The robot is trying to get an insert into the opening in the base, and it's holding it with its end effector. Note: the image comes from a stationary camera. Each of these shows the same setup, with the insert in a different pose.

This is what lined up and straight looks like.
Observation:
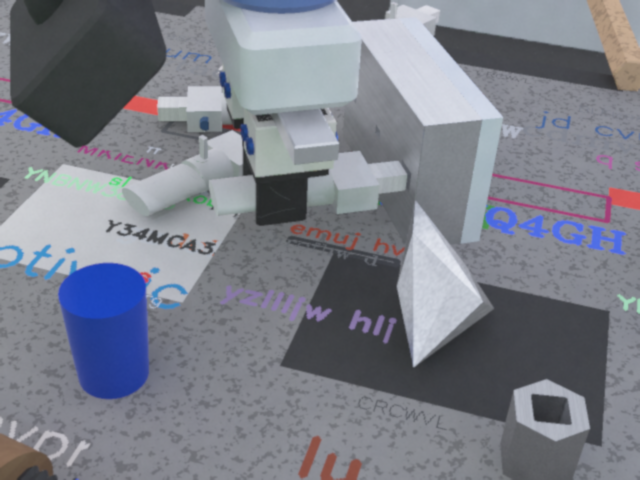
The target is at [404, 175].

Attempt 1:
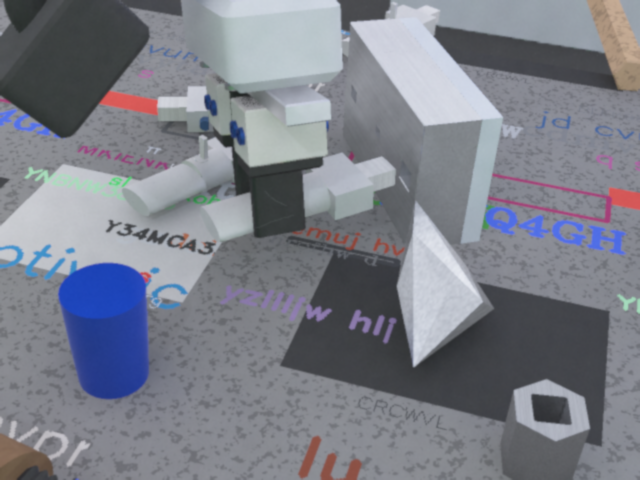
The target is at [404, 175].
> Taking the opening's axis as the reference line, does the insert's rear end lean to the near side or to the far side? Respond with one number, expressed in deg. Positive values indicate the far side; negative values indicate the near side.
-8

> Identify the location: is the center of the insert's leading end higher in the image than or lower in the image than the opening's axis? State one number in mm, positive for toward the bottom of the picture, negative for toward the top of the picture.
-2

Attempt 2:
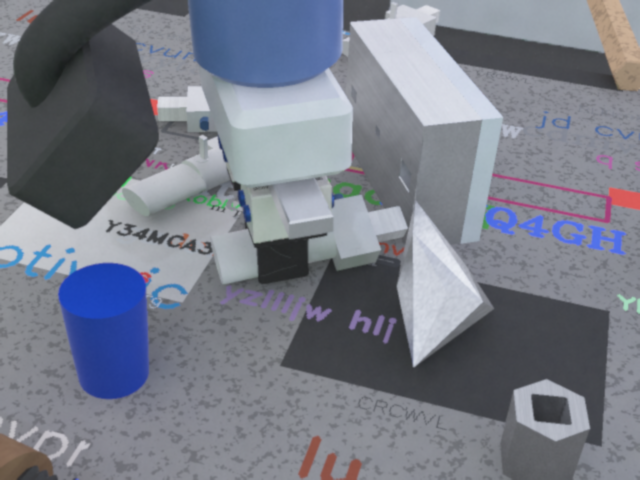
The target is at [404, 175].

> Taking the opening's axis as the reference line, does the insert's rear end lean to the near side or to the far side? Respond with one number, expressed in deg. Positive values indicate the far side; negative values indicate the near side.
0

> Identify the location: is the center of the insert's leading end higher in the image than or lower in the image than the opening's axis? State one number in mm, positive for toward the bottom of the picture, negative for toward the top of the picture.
16

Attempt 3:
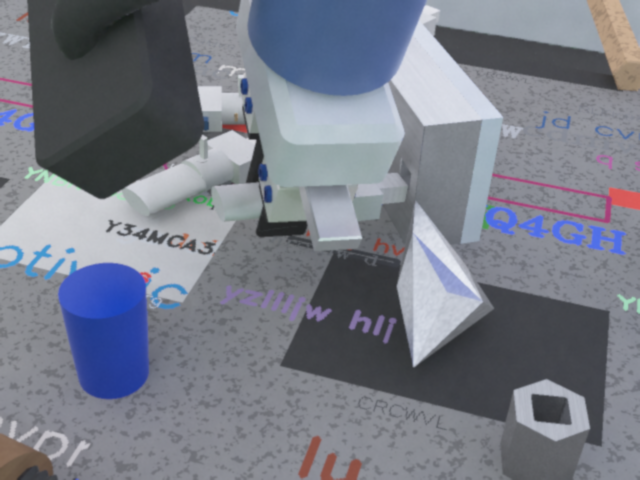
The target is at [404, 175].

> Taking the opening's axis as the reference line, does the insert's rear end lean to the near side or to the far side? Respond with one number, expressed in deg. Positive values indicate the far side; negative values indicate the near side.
-6

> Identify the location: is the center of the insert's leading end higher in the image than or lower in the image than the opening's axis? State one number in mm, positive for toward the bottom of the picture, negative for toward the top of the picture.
4

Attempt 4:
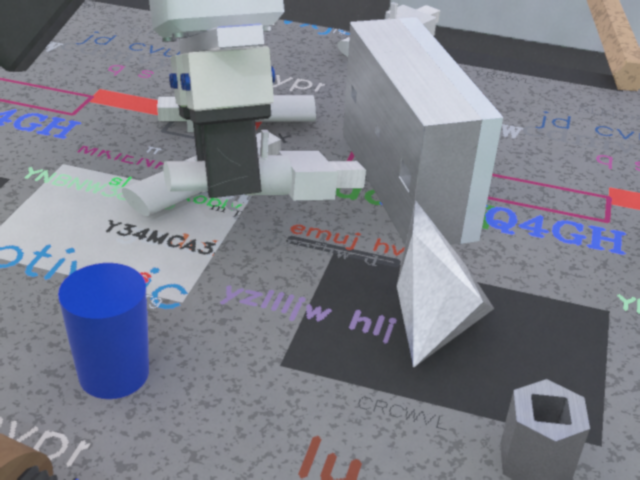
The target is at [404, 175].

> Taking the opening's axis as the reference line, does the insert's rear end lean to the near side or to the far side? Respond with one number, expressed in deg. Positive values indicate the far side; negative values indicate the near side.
-3

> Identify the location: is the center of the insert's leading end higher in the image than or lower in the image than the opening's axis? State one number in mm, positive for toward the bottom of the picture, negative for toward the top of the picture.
-2

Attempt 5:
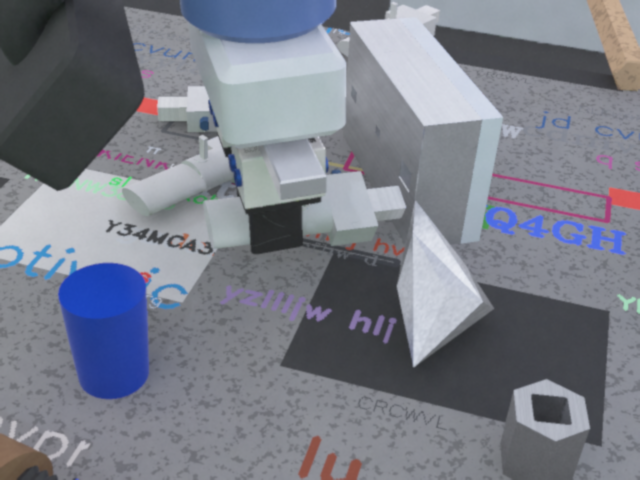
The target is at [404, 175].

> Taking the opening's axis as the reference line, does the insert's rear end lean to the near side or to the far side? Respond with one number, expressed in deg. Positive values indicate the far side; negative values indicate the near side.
-2

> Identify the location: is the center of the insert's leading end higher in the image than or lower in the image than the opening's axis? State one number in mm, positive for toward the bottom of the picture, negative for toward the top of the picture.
9
